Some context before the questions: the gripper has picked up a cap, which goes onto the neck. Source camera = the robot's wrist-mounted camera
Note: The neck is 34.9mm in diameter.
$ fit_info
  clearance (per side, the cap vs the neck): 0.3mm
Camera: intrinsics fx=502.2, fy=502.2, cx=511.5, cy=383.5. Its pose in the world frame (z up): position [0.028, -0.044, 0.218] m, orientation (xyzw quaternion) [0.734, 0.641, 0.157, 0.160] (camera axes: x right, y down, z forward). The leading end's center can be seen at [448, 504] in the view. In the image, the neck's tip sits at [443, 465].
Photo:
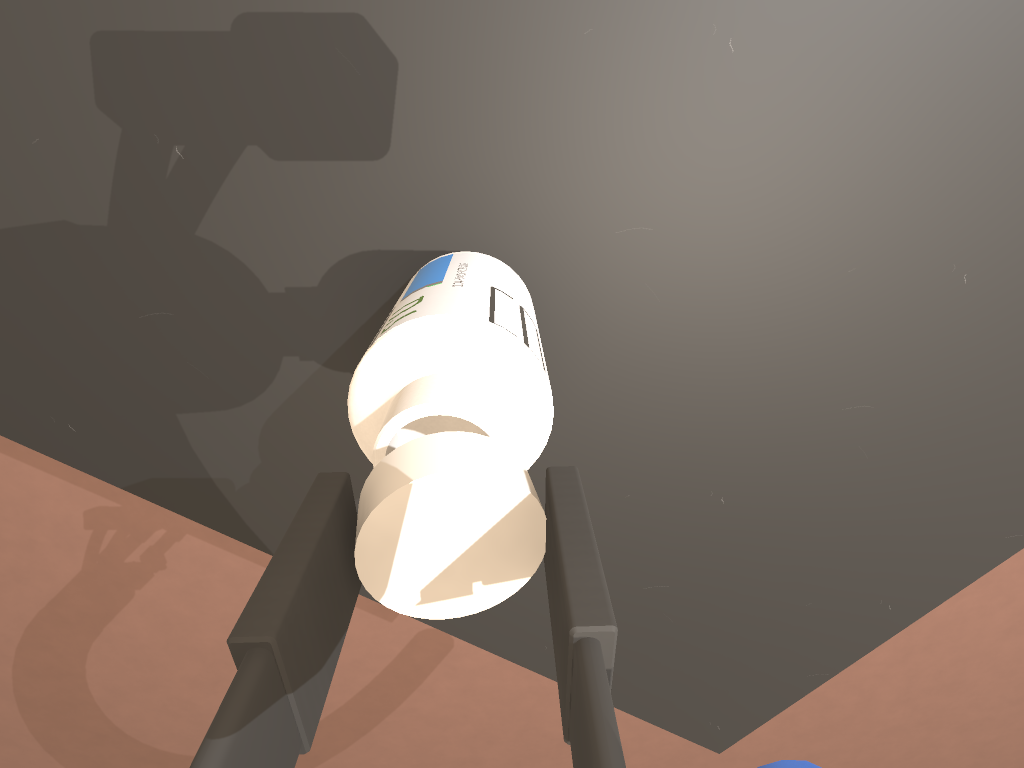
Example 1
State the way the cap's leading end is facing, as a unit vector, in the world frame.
[-0.03, -0.19, -0.98]

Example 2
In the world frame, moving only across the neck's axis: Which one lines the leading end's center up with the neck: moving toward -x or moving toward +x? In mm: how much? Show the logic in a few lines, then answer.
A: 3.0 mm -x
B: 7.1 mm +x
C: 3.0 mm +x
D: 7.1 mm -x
Move to the right ≈ -2.6 mm, along [0.30, 0.95, 0.00]
Move further from the camera ≈ -2.3 mm, along [0.95, -0.30, 0.00]
x: -2.6 × 0.3 + -2.3 × 0.95 = -3.0 mm
Answer: A

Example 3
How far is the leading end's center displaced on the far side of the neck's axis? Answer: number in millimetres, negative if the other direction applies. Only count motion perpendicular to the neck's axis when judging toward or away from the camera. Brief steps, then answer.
Leading end at [448, 504], neck at [443, 465]
Gap along the axis ≈ 11.7 mm
Pushed straight on, it lands at [452, 474]
Its miss has a component of 7.7 px further from the camera
Scale that way ≈ 3.3 px/mm
Offset = 7.7 / 3.3 = 2.3 mm
Answer: 2.3

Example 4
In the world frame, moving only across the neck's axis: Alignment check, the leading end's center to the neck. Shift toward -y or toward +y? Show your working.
Move to the right ≈ -2.6 mm, along [0.30, 0.95, 0.00]
Move further from the camera ≈ -2.3 mm, along [0.95, -0.30, 0.00]
y: -2.6 × 0.95 + -2.3 × -0.3 = -1.8 mm
Answer: -y

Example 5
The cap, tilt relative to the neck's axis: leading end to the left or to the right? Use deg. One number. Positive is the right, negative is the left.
-11

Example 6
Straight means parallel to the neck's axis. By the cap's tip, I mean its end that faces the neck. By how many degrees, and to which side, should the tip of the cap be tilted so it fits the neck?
11° to the right

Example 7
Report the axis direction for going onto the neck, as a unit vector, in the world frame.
[0.00, 0.00, -1.00]

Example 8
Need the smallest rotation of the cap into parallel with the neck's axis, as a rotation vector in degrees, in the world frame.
[11, -2, 0]

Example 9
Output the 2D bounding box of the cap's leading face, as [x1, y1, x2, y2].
[358, 430, 530, 569]

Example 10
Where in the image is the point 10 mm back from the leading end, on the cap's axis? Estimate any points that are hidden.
[453, 534]

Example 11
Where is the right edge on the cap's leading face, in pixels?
[529, 505]

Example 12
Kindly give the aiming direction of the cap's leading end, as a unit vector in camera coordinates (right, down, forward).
[-0.21, -0.43, 0.88]

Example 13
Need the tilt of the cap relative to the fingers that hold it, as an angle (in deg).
11

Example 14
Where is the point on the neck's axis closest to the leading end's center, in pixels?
[438, 495]
